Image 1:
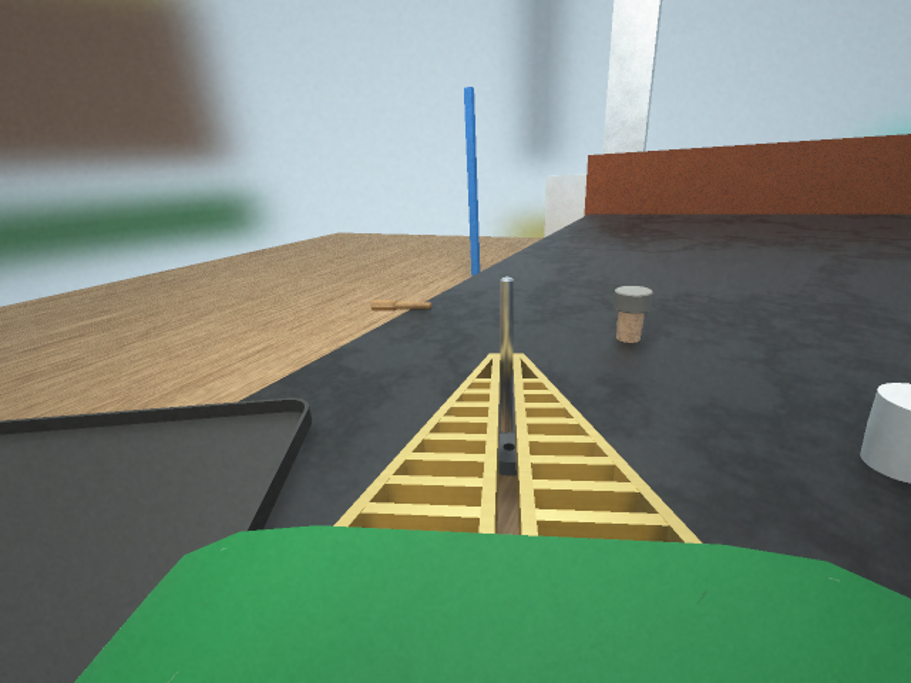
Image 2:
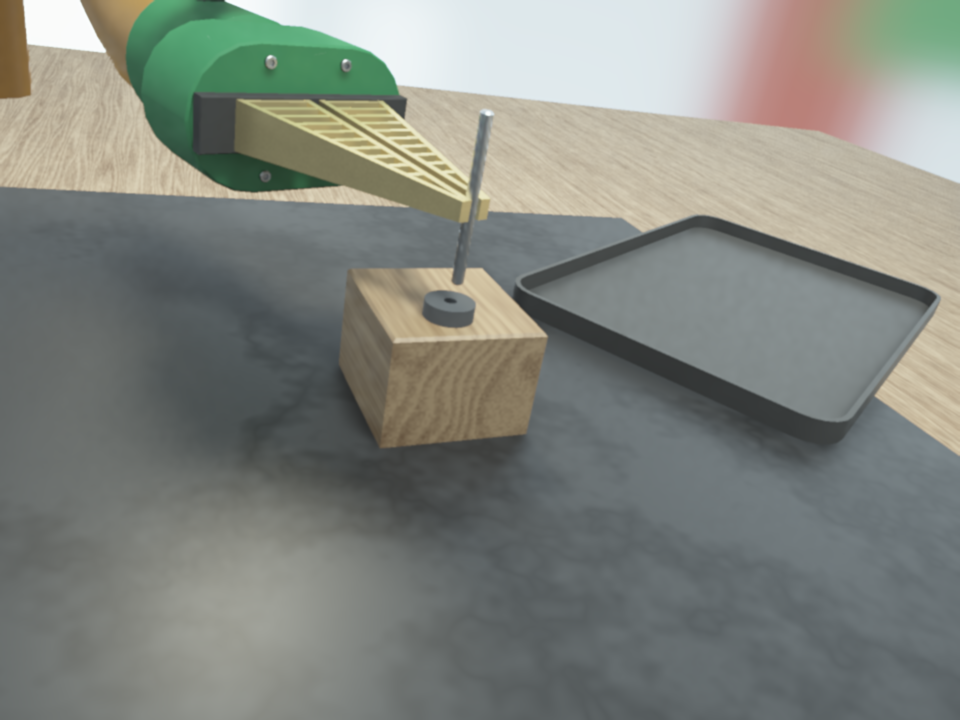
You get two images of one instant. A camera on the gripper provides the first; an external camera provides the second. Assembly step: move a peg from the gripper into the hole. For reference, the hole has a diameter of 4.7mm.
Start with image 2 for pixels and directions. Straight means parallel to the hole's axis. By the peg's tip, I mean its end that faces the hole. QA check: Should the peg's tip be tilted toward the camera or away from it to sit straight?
The tip should be tilted 1.7° toward the camera.
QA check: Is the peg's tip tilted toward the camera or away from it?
The tip is tilted 1.7° away from the camera.
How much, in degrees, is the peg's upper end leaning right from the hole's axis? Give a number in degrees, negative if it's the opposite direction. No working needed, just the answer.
0.8
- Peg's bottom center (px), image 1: (506, 430)
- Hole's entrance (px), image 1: (509, 446)
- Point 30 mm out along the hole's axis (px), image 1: (508, 378)
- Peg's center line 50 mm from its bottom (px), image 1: (506, 305)
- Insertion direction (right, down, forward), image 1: [0.06, 0.92, 0.39]
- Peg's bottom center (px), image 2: (457, 283)
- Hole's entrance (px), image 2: (450, 300)
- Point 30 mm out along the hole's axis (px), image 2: (463, 219)
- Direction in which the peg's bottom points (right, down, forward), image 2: [-0.18, 0.86, 0.48]
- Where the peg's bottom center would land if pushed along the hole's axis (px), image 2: (454, 301)
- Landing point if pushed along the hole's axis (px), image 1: (506, 445)
